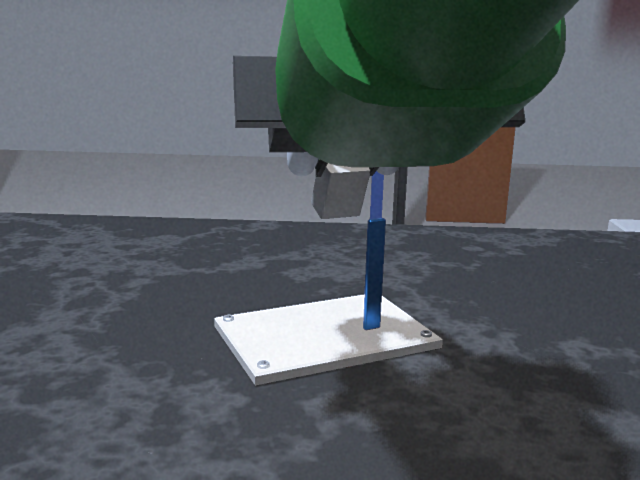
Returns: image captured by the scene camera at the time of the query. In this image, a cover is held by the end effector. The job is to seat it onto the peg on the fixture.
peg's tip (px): [376, 218]
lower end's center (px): [335, 209]
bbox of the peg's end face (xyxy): [369, 217, 384, 219]
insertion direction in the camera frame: [-0.02, 0.96, 0.30]
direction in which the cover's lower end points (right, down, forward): [-0.16, 0.79, 0.59]
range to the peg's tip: 29.7 cm
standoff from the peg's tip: 4.2 mm
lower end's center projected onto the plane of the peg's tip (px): [335, 218]
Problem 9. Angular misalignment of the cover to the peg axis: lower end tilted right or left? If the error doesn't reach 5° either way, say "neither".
left
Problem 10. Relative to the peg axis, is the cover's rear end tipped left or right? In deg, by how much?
right, 9.6°
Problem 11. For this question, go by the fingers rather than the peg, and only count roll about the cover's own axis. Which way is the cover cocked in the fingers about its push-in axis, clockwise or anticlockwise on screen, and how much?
anticlockwise, 12.8°
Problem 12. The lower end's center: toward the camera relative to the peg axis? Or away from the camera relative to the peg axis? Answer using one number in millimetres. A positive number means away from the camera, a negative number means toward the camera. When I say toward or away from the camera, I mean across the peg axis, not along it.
-1.7
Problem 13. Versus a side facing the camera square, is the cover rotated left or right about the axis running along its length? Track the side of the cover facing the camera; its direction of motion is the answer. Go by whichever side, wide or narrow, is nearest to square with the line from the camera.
right
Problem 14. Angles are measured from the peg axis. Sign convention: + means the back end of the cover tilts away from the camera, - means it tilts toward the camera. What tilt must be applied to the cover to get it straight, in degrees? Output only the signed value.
+19.1
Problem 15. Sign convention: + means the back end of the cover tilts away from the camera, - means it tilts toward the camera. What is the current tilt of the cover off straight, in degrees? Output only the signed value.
-19.1
